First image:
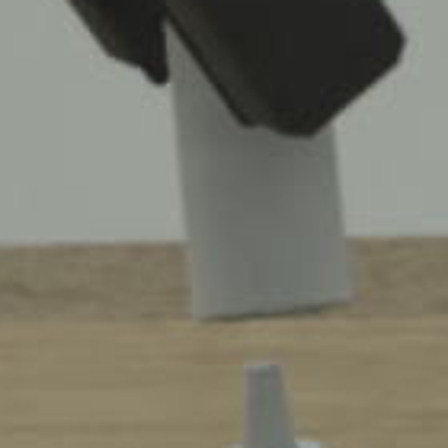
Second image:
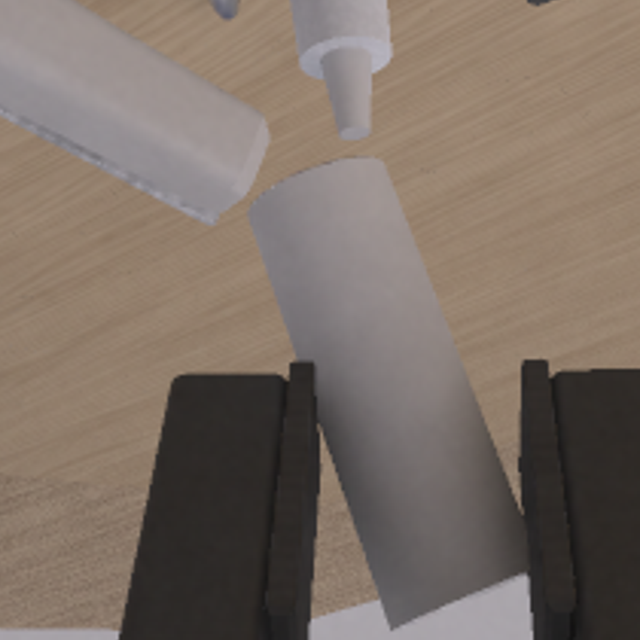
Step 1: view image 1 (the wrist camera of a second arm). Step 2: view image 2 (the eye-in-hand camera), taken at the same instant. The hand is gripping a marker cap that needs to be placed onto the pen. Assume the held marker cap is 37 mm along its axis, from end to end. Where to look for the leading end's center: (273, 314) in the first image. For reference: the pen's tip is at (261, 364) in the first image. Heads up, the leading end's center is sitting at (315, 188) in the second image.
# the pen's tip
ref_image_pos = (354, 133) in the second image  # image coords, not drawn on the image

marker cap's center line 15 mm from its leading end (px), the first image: (255, 137)
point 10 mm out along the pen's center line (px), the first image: (250, 249)
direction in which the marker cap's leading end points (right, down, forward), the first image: [0.12, 0.98, -0.14]
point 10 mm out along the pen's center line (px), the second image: (367, 234)
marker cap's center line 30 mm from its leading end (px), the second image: (435, 514)
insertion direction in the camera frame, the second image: [-0.14, -0.85, 0.52]
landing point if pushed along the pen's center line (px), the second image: (310, 138)
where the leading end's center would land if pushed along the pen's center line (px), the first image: (279, 373)
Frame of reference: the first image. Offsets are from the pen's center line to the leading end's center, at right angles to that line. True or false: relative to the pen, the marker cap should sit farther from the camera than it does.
True
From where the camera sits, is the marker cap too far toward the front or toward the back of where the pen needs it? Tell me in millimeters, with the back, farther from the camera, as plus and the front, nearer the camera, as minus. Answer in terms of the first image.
-3.9 mm
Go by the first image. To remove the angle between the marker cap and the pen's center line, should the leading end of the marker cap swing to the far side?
yes
